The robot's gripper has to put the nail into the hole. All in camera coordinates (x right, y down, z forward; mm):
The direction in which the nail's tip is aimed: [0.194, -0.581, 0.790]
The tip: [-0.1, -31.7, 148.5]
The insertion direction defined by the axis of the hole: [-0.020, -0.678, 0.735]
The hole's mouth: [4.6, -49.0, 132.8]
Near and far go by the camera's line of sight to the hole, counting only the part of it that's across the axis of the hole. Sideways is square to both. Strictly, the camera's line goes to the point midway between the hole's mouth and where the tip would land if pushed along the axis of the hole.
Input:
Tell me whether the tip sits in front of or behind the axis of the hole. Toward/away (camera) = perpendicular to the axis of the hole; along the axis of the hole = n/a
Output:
Behind

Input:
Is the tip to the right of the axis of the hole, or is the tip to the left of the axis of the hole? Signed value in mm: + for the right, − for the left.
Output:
-6.5

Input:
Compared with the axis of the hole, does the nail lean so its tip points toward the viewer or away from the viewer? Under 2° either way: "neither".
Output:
Away

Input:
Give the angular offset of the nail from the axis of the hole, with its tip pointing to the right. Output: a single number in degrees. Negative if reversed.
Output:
12
